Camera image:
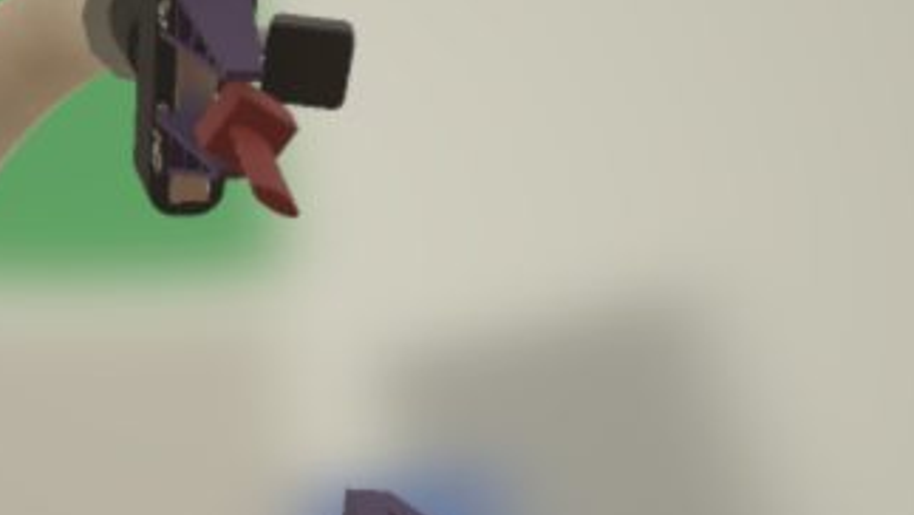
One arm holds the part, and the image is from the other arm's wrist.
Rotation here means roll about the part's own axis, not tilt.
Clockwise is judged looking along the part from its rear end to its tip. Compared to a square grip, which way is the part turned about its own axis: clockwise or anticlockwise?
anticlockwise
